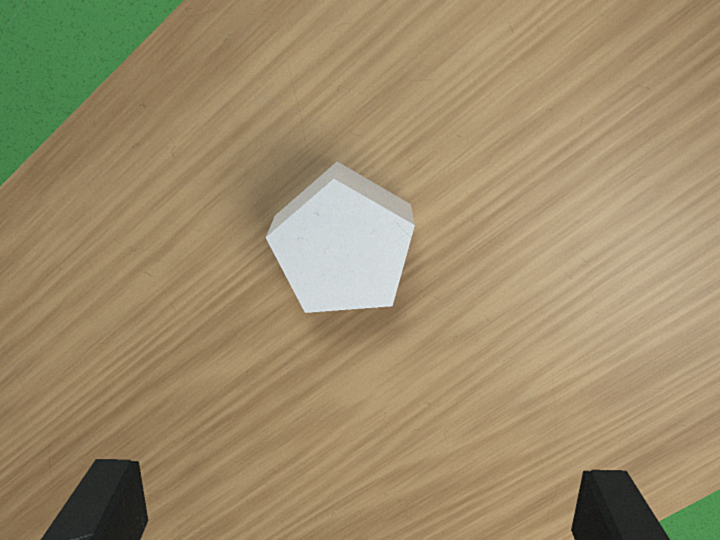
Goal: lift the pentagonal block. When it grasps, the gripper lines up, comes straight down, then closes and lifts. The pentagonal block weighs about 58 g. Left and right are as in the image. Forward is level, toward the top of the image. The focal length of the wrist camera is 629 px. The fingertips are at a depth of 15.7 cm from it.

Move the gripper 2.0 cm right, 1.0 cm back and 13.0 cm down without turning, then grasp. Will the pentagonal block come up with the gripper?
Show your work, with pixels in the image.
Open fingertips: (287, 295) and (530, 300)
Their height above the table: 1.4 cm
Way in: clear.
The fingers overlap it by 1.3 cm from their tips.
They only catch its edge, so the first finger pushes it aside.
Answer: No

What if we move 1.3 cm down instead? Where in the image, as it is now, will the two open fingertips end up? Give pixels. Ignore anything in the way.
(159, 456) and (562, 465)

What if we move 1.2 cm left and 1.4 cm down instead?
(115, 453) and (515, 461)
